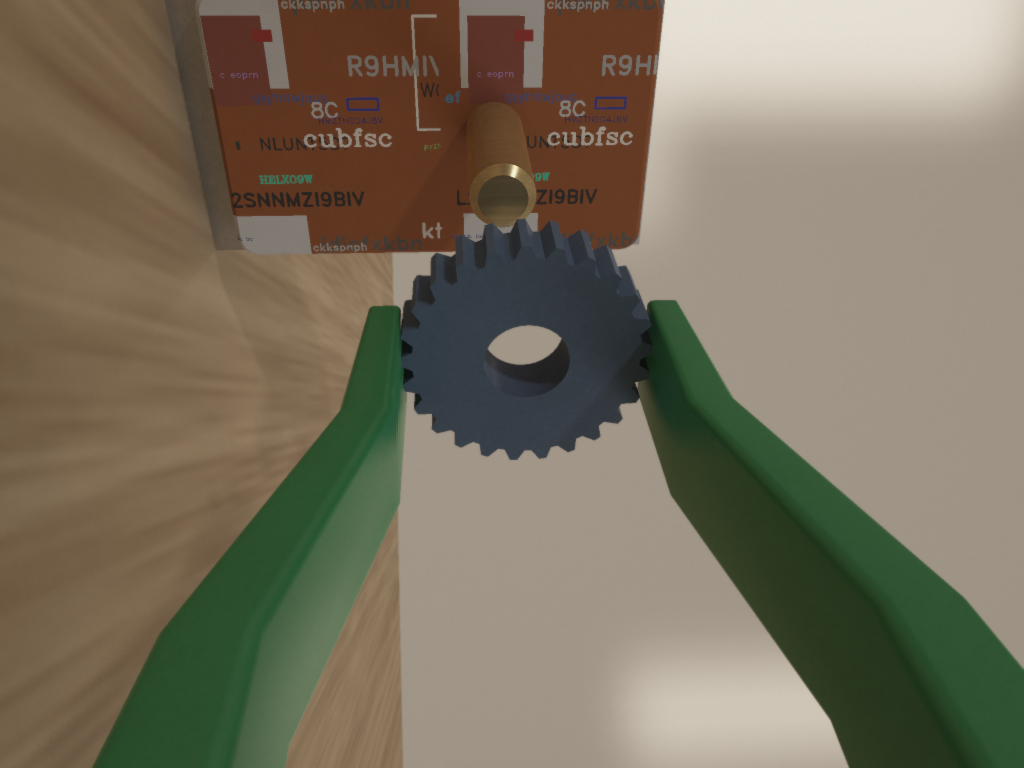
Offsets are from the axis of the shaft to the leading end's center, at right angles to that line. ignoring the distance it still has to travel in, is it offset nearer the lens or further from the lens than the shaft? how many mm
further from the lens, 16.1 mm
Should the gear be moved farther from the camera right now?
No
